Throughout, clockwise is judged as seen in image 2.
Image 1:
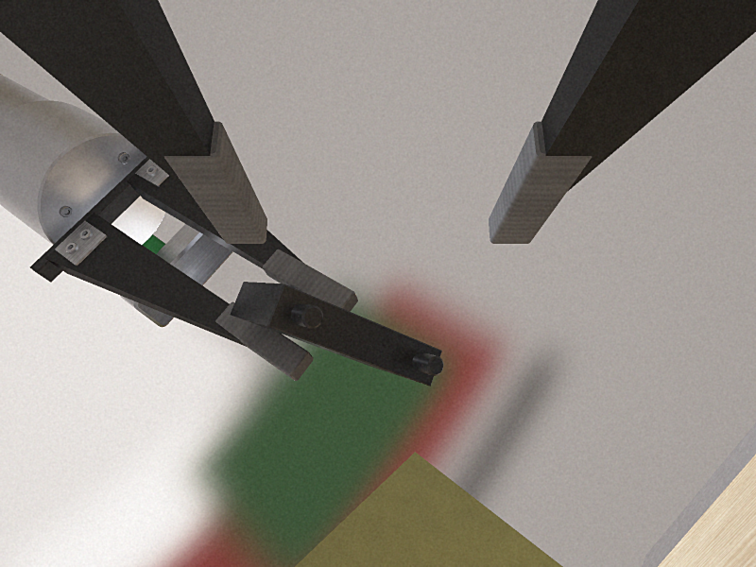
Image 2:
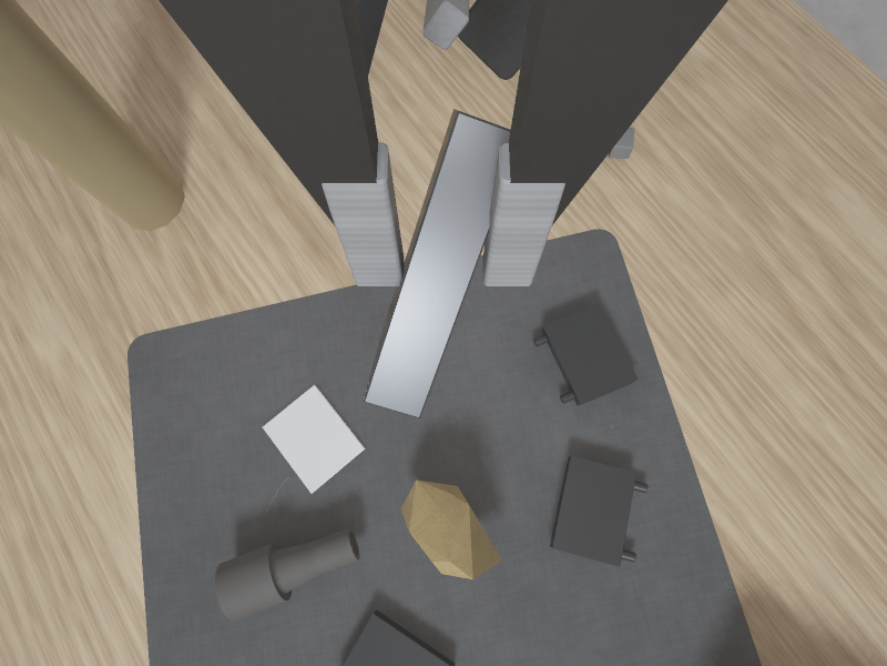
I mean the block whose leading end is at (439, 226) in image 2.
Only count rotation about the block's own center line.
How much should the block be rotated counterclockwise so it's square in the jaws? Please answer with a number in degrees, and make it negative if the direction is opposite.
19
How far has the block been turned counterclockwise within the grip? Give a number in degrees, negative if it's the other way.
-19
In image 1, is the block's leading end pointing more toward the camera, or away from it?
Toward
